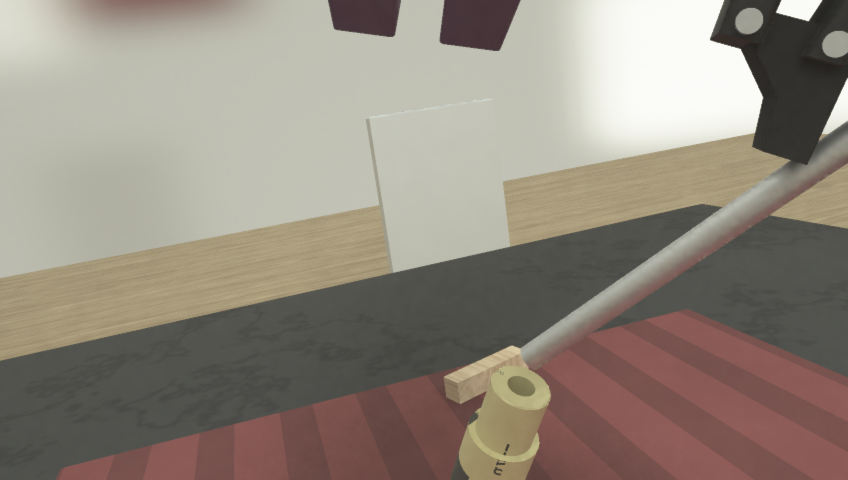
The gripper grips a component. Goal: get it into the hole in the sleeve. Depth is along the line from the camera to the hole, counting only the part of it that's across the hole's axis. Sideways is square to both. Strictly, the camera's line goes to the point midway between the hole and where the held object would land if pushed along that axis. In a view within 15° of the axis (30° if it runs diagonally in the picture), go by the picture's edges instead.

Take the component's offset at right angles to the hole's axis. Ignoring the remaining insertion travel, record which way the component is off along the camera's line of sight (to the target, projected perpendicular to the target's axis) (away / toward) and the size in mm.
Toward, 1.5 mm
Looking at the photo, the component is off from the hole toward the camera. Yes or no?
Yes
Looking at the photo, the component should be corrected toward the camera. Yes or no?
No
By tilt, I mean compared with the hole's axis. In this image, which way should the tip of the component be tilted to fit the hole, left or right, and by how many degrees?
Right, 29.8 degrees
